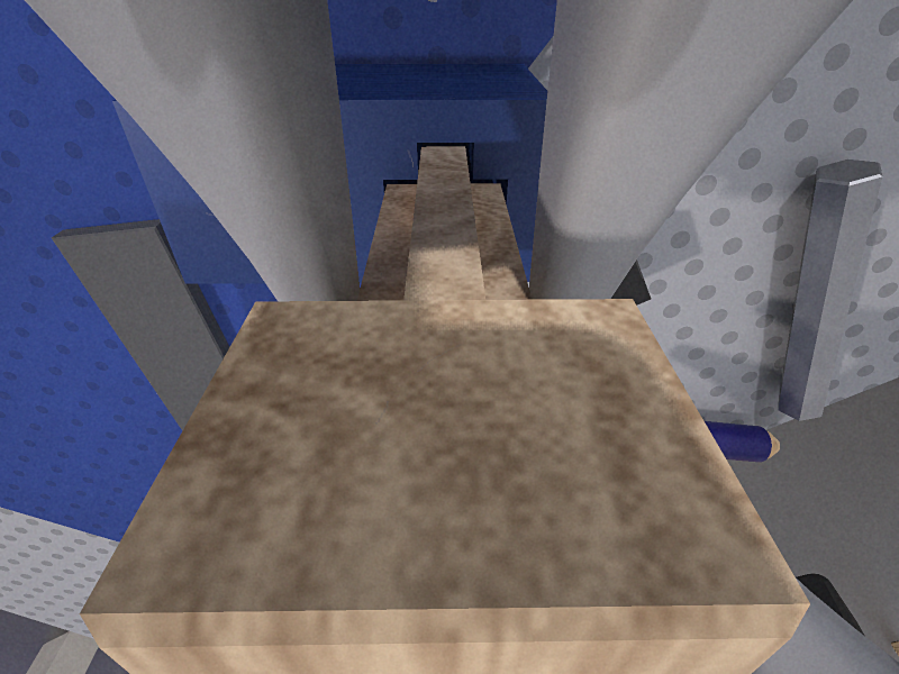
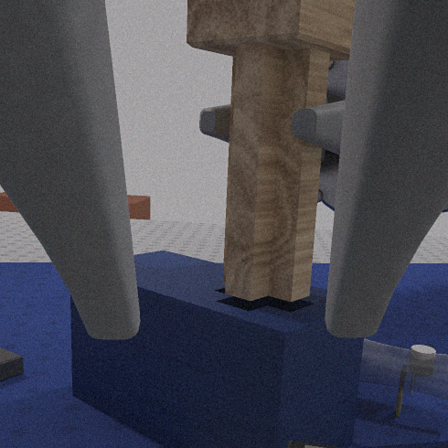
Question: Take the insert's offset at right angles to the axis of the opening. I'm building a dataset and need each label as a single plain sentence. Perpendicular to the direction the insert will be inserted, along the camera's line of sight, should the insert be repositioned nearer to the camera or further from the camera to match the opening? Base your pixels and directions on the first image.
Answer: It should be repositioned further from the camera.
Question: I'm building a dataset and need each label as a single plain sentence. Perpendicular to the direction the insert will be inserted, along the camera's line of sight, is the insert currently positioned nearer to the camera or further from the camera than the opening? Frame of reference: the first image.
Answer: It is positioned nearer to the camera.
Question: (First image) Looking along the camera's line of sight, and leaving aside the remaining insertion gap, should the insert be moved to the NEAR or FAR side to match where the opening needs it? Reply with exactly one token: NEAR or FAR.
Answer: FAR
